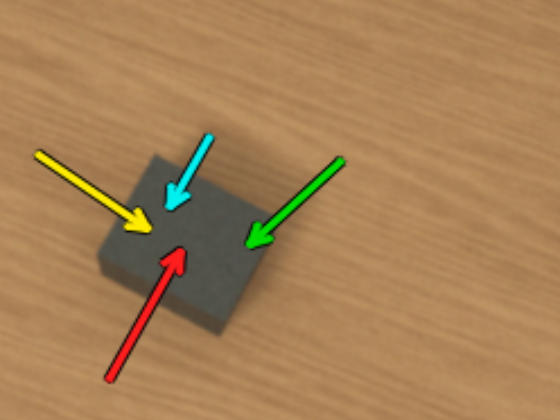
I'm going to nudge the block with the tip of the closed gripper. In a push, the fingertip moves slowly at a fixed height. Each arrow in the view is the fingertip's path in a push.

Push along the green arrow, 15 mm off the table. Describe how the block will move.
It slides, and turns clockwise by about 10° (seen from above).
